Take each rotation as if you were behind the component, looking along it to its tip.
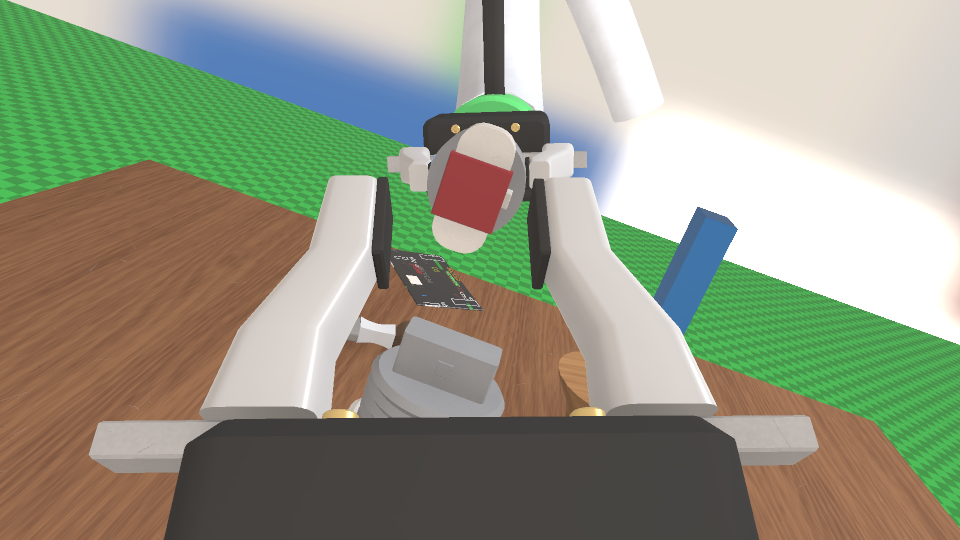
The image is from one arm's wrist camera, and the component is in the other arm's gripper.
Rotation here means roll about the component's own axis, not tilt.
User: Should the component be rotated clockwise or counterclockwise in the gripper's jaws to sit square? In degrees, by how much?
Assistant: clockwise, 21°
